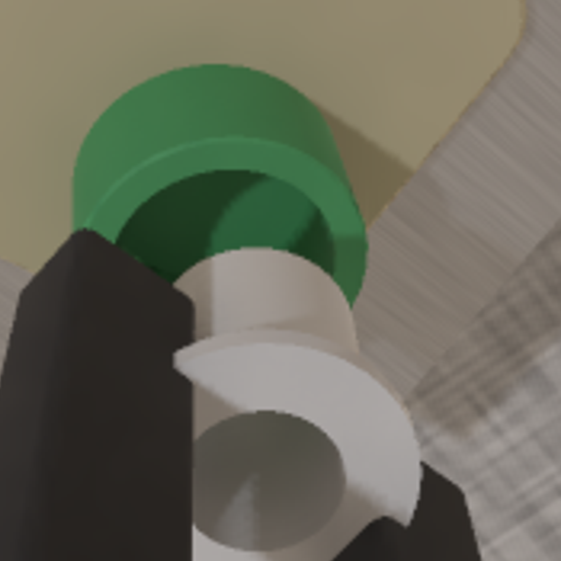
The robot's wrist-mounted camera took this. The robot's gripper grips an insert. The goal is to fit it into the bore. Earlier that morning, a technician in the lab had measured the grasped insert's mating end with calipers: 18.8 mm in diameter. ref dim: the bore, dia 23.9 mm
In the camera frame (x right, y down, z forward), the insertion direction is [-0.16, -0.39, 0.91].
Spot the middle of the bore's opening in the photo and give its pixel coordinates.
[223, 268]
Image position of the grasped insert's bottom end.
[253, 337]
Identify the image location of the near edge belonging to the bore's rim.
[204, 172]
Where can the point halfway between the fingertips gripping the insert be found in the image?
[250, 400]
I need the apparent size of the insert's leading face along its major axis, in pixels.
202 px
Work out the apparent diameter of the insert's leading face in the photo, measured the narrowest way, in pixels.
174 px
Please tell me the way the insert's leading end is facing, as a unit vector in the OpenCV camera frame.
[-0.07, -0.31, 0.95]
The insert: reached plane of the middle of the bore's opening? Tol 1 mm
No
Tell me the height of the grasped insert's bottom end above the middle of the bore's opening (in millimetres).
16.7 mm
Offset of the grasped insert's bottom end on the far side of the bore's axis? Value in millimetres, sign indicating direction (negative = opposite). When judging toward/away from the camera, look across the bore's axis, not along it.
-3.6
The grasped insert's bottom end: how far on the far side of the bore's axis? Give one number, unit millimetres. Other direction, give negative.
-3.6
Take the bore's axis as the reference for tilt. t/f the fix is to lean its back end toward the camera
false
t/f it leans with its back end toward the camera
true
